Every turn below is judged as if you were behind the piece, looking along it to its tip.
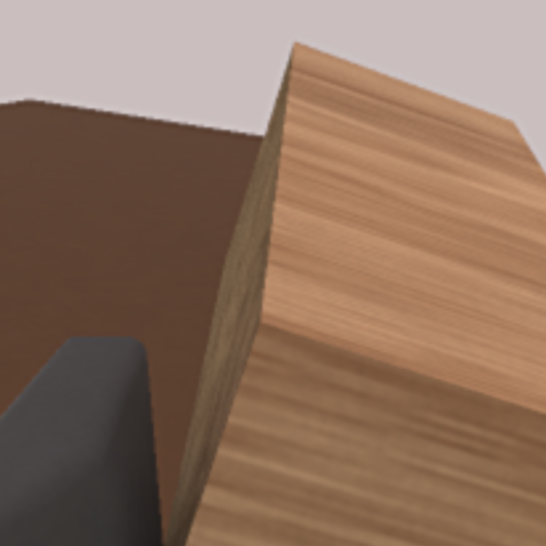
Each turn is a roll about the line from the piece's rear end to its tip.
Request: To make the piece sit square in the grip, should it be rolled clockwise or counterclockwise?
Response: counterclockwise
